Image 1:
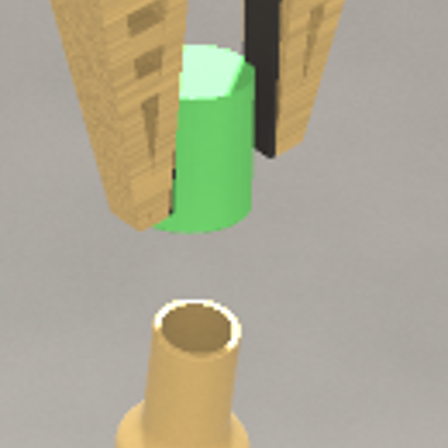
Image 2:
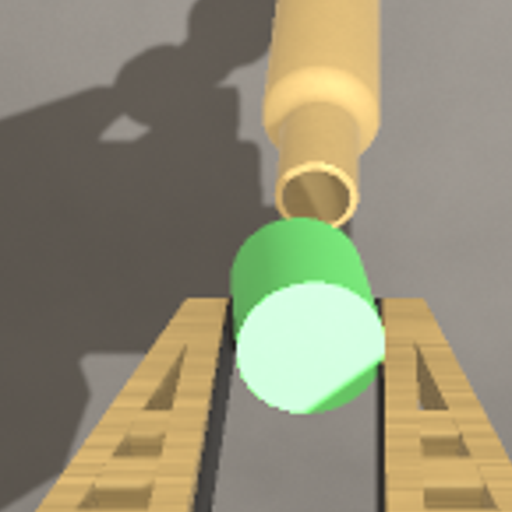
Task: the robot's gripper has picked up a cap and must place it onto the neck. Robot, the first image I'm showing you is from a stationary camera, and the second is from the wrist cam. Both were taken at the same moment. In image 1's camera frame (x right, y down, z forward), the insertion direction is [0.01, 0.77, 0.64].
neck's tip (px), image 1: (196,328)
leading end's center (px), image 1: (187,205)
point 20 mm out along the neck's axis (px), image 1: (212,201)
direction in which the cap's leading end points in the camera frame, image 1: [0.05, 0.91, 0.41]
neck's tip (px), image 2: (316,198)
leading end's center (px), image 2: (297,277)
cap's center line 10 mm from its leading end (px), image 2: (305,317)
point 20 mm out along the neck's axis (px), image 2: (309,303)
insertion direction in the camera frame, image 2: [0.00, -0.64, 0.77]
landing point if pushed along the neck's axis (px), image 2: (304,182)
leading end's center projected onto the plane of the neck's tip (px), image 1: (174,322)
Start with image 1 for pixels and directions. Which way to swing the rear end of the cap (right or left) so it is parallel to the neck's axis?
right
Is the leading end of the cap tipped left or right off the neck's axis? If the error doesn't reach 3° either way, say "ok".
right
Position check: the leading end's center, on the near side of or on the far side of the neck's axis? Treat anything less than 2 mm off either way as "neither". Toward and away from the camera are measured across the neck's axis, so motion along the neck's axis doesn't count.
neither
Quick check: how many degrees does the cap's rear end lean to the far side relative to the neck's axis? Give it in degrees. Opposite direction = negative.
+15.4
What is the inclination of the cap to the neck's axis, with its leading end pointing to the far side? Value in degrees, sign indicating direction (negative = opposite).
-15.4
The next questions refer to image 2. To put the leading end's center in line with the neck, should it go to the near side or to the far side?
far side
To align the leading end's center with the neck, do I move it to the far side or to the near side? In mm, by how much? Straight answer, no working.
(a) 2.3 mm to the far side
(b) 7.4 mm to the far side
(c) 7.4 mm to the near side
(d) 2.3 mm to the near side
a
